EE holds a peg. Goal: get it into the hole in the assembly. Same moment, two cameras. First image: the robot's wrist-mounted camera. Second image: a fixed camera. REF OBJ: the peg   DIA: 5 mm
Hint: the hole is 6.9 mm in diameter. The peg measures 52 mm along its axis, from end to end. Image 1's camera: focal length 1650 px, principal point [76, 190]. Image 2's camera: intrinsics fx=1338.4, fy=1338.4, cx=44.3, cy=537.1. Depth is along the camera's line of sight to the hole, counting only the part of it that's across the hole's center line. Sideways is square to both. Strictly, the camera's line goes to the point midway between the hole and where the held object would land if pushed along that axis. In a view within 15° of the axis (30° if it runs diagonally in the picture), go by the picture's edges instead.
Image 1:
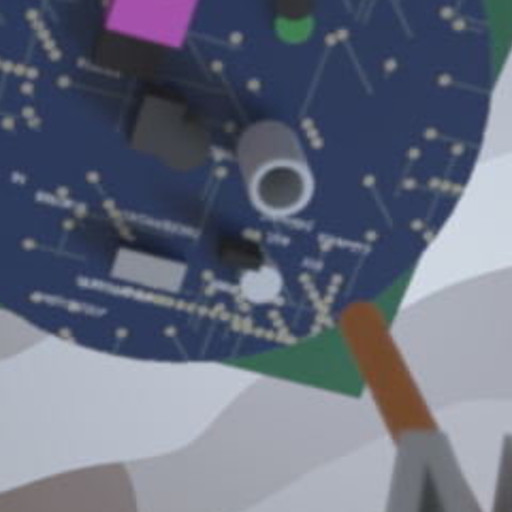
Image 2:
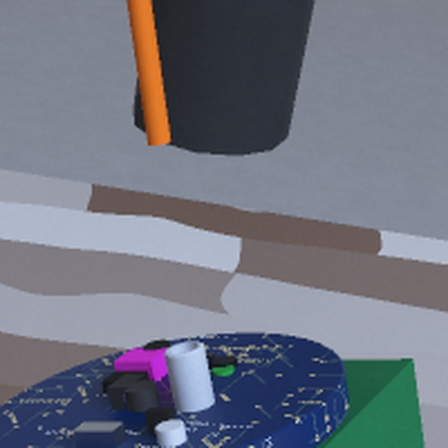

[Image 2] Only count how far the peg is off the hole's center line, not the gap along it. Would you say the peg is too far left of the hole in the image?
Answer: No

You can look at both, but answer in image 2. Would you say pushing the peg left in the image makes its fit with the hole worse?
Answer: No

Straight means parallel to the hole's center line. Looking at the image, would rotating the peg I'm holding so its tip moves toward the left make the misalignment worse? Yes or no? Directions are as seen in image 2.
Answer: Yes

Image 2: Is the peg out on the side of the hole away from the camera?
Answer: Yes
